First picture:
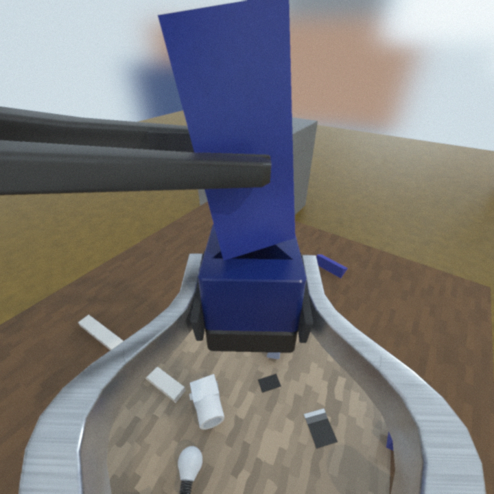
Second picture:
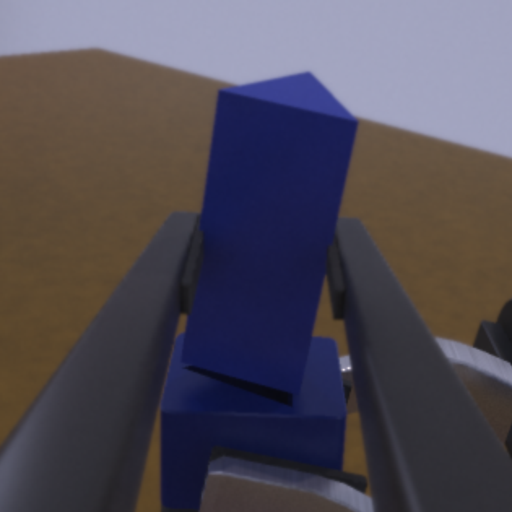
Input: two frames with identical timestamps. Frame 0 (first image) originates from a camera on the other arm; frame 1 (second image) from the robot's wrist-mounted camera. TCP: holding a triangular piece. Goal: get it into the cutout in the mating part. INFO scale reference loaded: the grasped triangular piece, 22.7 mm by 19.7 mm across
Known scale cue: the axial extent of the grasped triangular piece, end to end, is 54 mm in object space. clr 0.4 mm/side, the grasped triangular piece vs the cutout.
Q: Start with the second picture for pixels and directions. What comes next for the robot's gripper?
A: Tilt the triangular piece's rear end 7° to the left and 8° away from the viewer, pivoting on its tip. Turn it 18° clockwise, as seen from its rear end. Move the triangular piece 1.5 mm to the right. Then slide it straight in.
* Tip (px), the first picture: (253, 236)
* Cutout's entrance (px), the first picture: (252, 246)
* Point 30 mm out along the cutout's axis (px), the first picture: (253, 147)
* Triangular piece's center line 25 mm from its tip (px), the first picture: (241, 160)
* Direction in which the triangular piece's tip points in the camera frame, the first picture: [0.14, 0.76, 0.64]
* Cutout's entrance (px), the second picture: (255, 370)
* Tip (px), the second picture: (247, 357)
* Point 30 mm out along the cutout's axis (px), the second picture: (260, 223)
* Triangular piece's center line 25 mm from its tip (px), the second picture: (268, 245)
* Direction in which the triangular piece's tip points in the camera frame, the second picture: [-0.15, 0.89, 0.42]
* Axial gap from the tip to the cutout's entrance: 2.5 mm
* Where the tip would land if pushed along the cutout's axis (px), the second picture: (247, 369)
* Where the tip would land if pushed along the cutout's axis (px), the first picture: (253, 243)

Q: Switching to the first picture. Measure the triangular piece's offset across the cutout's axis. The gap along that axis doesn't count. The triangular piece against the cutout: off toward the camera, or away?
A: away

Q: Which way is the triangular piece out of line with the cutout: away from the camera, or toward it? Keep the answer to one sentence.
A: It is out of line away from the camera.
